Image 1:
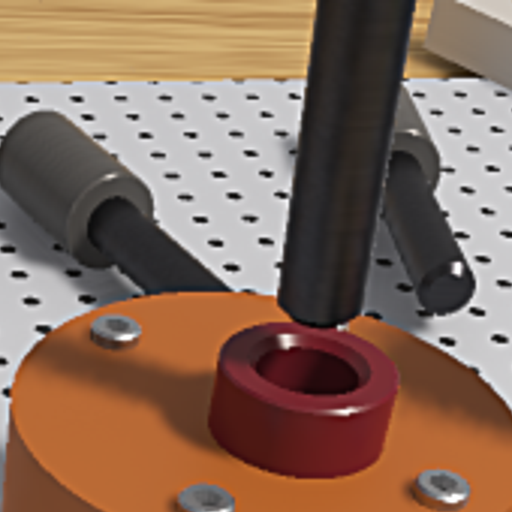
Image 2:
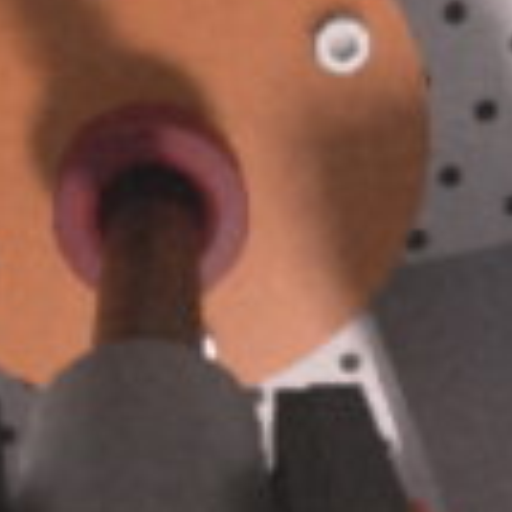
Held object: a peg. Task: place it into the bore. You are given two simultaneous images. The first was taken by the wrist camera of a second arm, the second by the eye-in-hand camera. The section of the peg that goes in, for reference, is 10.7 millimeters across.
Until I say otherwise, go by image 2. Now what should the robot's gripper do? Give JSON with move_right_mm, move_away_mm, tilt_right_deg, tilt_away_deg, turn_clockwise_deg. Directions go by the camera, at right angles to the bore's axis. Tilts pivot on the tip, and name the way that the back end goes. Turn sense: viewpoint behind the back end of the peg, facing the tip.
{"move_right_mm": 0.1, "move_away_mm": 0.2, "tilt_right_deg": 2, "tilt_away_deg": 2, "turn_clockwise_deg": 0}
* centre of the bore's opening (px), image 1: (309, 363)
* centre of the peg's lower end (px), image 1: (318, 314)
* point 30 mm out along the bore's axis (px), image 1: (358, 128)
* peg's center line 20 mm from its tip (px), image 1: (342, 155)
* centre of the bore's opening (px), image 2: (151, 219)
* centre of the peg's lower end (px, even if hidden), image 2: (151, 238)
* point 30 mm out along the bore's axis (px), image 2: (158, 324)
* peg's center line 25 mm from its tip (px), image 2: (149, 322)
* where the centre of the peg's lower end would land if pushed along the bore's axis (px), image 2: (150, 217)
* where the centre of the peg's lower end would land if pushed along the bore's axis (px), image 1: (308, 363)
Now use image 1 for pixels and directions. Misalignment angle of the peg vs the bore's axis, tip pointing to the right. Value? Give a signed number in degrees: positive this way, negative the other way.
3
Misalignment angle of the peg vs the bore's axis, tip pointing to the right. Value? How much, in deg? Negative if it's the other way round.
3
